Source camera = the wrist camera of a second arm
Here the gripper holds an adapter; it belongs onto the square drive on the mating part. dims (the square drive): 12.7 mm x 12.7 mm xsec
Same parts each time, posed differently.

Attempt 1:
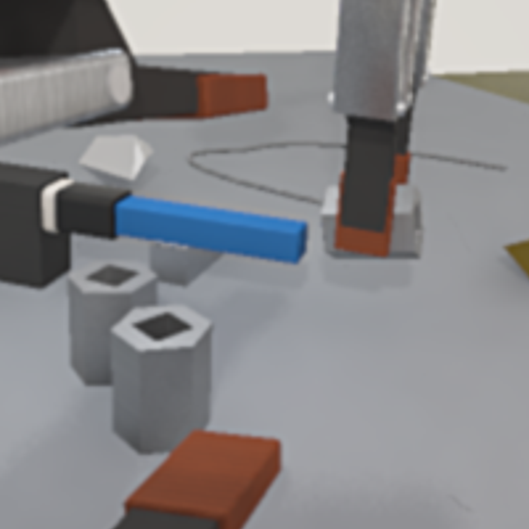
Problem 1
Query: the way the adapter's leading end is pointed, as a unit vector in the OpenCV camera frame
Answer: [-0.96, 0.04, 0.29]

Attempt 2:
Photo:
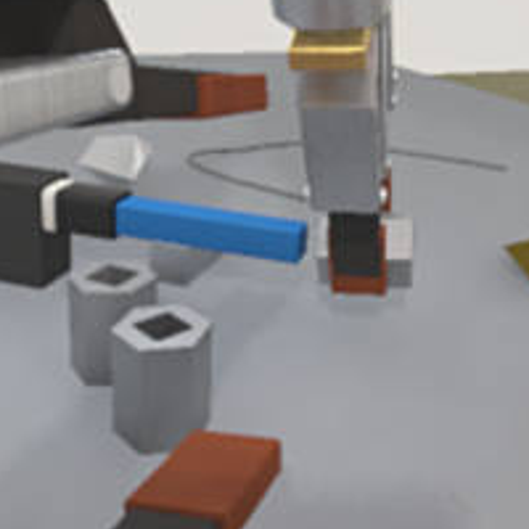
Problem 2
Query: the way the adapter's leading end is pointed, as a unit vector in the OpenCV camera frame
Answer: [-0.99, -0.02, 0.16]

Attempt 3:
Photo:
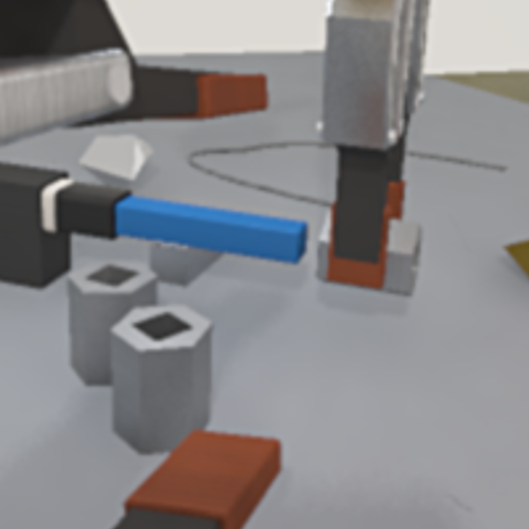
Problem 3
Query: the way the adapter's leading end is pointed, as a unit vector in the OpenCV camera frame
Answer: [-0.96, -0.12, 0.25]

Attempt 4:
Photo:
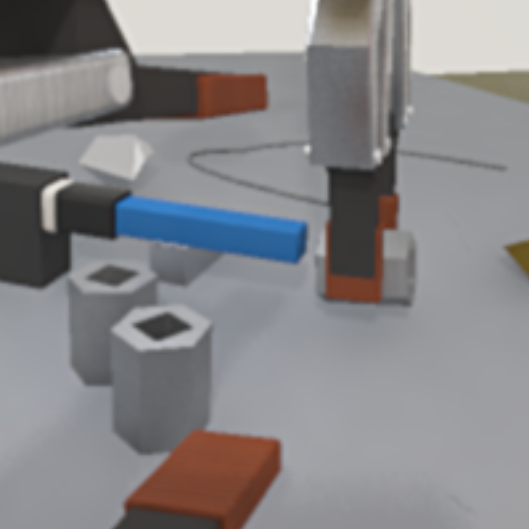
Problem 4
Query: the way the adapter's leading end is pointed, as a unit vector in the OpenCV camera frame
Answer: [-0.96, 0.00, 0.28]

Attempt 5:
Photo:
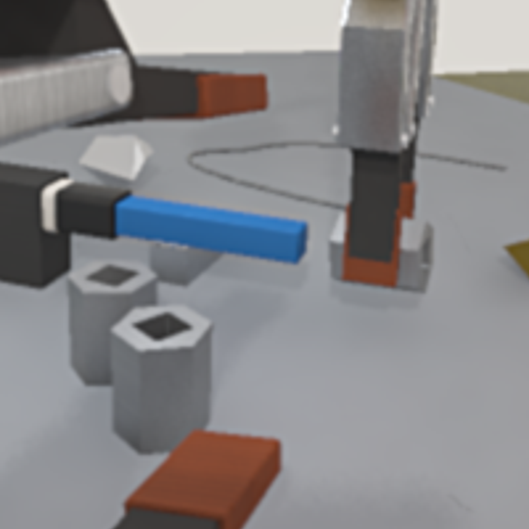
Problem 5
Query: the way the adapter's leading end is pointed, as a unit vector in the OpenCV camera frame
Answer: [-0.93, -0.07, 0.37]
